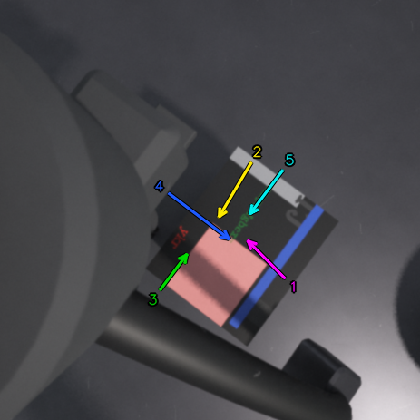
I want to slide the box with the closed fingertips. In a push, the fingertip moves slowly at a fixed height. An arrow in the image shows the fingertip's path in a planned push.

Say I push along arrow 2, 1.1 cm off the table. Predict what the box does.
It slides, and turns counterclockwise by about 20° (seen from above).
